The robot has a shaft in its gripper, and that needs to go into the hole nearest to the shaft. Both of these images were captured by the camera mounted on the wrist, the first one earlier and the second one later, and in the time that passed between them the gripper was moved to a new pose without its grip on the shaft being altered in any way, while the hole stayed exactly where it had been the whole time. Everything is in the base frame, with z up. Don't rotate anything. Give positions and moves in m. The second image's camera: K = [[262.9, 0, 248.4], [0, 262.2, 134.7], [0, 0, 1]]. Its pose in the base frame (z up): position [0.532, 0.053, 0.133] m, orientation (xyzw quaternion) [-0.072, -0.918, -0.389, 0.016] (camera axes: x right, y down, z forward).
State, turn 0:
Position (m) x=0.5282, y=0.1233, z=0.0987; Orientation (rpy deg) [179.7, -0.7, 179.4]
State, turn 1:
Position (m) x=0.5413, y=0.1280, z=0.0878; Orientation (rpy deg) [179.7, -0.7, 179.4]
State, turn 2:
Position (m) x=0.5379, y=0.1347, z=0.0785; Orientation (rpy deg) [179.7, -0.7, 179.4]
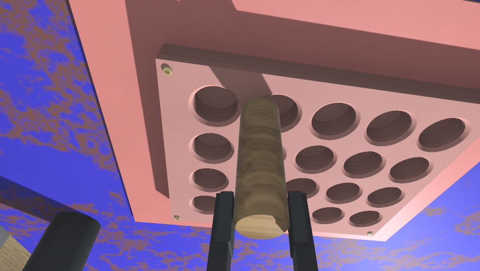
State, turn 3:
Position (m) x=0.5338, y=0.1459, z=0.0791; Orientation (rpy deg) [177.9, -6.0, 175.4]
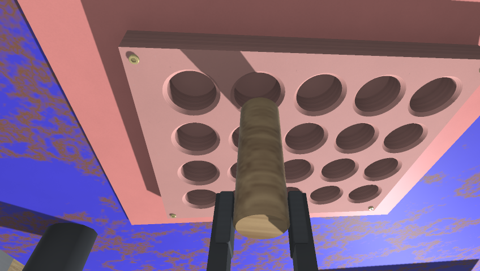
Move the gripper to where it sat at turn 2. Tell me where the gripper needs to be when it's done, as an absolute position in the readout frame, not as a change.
x=0.5379, y=0.1347, z=0.0785
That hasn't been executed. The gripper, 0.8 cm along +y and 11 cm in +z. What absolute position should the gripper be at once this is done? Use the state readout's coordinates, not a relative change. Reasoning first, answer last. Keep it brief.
Now at x=0.5338, y=0.1459, z=0.0791
Move by x=0.0000, y=0.0080, z=0.1100
x: 0.5338 + 0.0000 = 0.5338
y: 0.1459 + 0.0080 = 0.1539
z: 0.0791 + 0.1100 = 0.1891
=> x=0.5338, y=0.1539, z=0.1891
